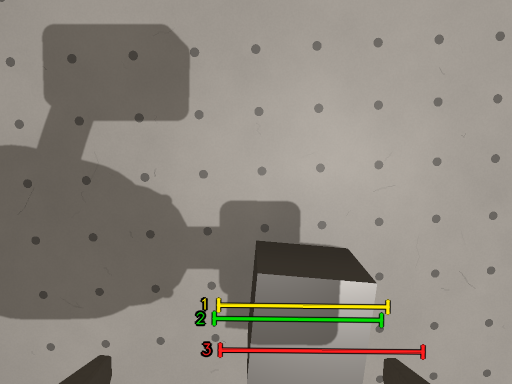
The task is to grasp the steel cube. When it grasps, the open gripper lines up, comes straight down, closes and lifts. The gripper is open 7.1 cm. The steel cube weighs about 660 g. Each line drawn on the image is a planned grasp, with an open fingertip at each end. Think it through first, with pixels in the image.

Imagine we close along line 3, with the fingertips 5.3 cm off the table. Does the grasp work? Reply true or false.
Open fingertips: (220, 350) and (423, 352)
Way in: clear.
Between the pads: nothing. They close 0.9 cm short of it.
Answer: false
